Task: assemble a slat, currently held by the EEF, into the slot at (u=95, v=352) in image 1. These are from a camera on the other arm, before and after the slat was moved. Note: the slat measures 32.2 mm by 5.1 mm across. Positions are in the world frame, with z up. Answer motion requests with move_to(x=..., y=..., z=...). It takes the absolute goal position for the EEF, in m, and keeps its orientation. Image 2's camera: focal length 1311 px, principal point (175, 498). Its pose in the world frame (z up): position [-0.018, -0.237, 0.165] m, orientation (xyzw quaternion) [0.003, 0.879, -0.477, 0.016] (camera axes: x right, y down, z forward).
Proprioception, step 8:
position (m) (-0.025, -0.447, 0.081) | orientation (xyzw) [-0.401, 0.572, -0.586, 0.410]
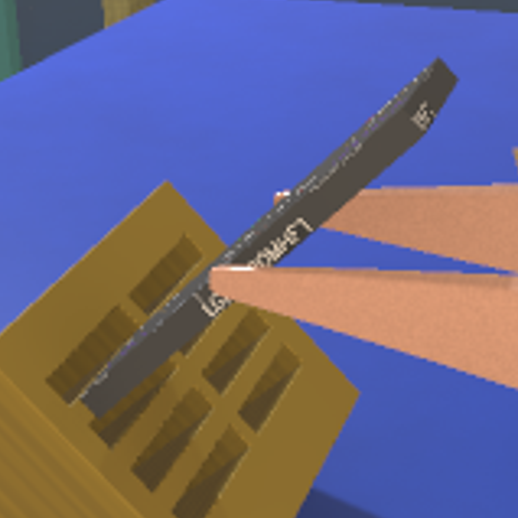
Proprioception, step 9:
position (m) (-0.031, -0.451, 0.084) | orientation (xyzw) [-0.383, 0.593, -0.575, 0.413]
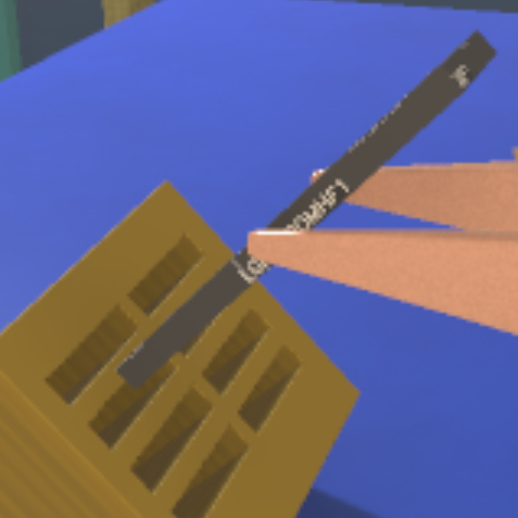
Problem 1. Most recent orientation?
[-0.383, 0.593, -0.575, 0.413]
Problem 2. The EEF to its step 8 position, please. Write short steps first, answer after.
Now at (-0.031, -0.451, 0.084)
Move by (0.006, 0.004, -0.003)
x: -0.031 + 0.006 = -0.025
y: -0.451 + 0.004 = -0.447
z: 0.084 - 0.003 = 0.081
=> move_to(x=-0.025, y=-0.447, z=0.081)
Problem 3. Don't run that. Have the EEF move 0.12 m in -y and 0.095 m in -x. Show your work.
Now at (-0.031, -0.451, 0.084)
Move by (-0.095, -0.120, 0.000)
x: -0.031 - 0.095 = -0.126
y: -0.451 - 0.120 = -0.571
z: 0.084 + 0.000 = 0.084
=> move_to(x=-0.126, y=-0.571, z=0.084)
